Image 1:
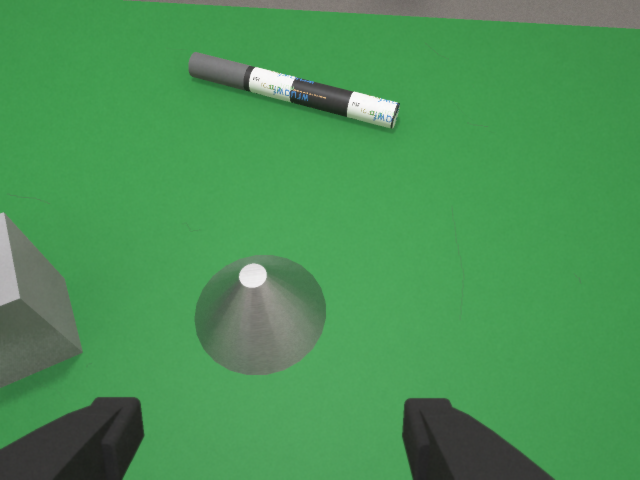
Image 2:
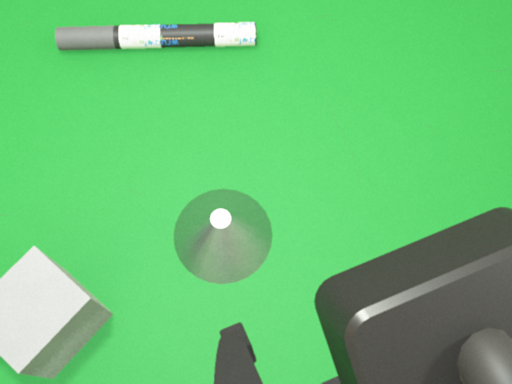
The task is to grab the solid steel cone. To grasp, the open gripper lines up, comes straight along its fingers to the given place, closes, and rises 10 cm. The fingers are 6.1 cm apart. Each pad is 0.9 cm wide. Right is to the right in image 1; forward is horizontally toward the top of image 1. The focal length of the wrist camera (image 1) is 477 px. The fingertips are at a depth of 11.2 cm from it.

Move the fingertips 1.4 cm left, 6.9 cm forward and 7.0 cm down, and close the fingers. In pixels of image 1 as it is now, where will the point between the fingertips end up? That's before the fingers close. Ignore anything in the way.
(261, 290)

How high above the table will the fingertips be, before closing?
2.5 cm

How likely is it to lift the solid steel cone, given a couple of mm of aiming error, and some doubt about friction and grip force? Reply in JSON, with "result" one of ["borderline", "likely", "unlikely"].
{"result": "unlikely"}

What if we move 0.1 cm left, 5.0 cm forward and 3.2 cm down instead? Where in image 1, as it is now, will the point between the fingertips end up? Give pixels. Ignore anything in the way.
(284, 291)

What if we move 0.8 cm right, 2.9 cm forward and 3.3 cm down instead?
(311, 349)

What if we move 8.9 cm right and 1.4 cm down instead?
(619, 431)

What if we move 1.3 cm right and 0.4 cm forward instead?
(329, 401)

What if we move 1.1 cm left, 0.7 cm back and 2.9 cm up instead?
(194, 421)

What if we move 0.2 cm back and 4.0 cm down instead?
(282, 455)

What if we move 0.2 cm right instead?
(279, 418)
